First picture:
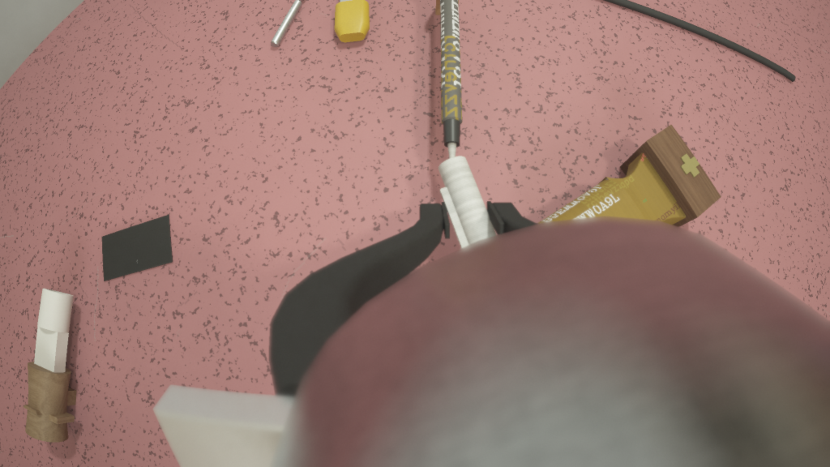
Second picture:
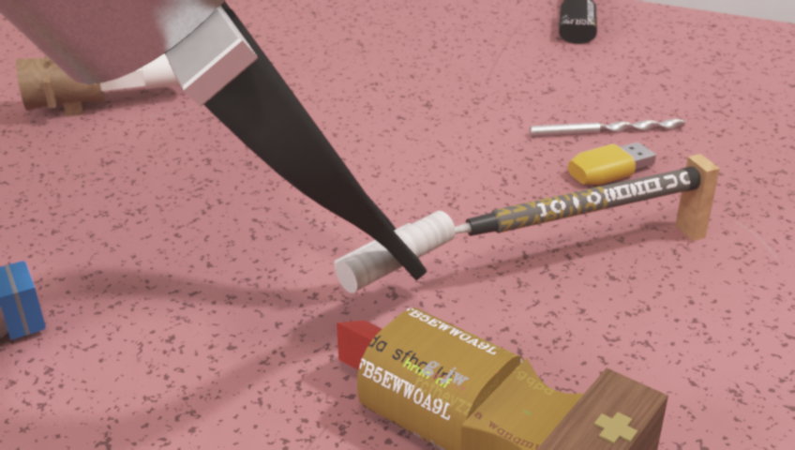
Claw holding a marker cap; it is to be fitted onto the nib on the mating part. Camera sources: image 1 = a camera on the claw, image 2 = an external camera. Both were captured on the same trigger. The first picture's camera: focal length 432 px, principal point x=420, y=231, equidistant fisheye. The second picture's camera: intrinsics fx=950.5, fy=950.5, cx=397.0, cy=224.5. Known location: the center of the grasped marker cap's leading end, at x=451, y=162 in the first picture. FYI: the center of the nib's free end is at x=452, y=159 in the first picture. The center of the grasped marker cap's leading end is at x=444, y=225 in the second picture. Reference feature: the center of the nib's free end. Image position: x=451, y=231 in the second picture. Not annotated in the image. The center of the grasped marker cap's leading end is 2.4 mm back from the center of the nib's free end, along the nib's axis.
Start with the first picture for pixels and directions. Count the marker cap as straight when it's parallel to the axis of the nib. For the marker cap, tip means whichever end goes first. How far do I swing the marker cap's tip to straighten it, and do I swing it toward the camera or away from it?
2°, away from the camera
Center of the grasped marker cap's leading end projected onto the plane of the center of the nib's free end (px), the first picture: x=451, y=156
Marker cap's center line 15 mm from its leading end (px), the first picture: x=466, y=201
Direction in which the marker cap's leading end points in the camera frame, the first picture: [-0.33, -0.92, 0.22]
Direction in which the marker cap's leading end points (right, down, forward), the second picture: [0.76, -0.38, 0.53]
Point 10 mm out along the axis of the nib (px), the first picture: x=452, y=185

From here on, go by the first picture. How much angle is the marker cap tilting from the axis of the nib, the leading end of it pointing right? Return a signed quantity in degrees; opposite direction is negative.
-20

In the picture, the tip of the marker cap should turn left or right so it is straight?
right
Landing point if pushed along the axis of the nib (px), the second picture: x=451, y=224

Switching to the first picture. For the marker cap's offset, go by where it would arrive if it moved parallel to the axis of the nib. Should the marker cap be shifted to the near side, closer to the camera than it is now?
No

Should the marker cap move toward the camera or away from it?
away

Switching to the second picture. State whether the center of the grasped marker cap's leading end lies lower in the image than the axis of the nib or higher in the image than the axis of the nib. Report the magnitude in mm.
2 mm higher

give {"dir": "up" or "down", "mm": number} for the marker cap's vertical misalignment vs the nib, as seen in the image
{"dir": "up", "mm": 2}
